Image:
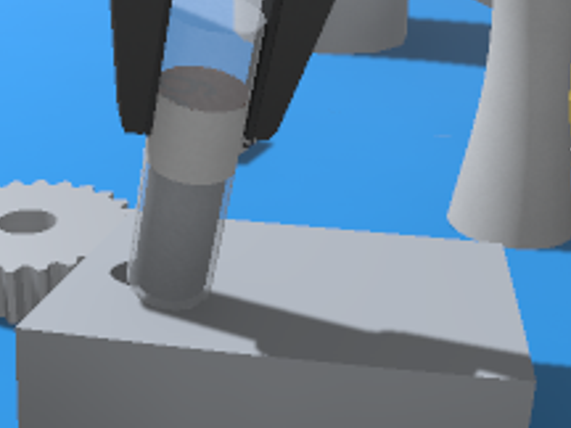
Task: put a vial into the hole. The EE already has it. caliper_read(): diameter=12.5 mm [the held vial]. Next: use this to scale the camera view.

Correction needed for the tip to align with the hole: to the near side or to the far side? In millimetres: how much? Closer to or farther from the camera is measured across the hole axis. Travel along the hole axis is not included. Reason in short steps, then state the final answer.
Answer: Tip at [168, 285], hole at [155, 273]
Gap along the axis ≈ 2.0 mm
Pushed straight in, it lands at [168, 298]
Its miss has a component of 24.8 px to the near side
Scale that way ≈ 2.2 px/mm
Offset = 24.8 / 2.2 = 11.3 mm
Answer: Far side, 11.3 mm
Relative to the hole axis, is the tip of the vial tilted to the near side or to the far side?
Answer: Far side
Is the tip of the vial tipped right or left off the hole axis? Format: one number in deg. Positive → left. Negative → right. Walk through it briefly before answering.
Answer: Tip at [168, 285]
30 mm back along its center line: [199, 105]
If it were straight, that would be at [174, 80]
The difference has a component of 24.9 px right
At about 7.44 px/mm, that's 24.9 / 7.44 = 3.3 mm
Its back end leans asin(3.3 / 30) = 6° that way, so its tip points left
Answer: 6
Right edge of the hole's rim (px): [200, 274]
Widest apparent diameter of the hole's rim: 90 px
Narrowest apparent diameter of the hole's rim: 29 px
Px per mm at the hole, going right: 6.4
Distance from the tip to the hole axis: 11.4 mm
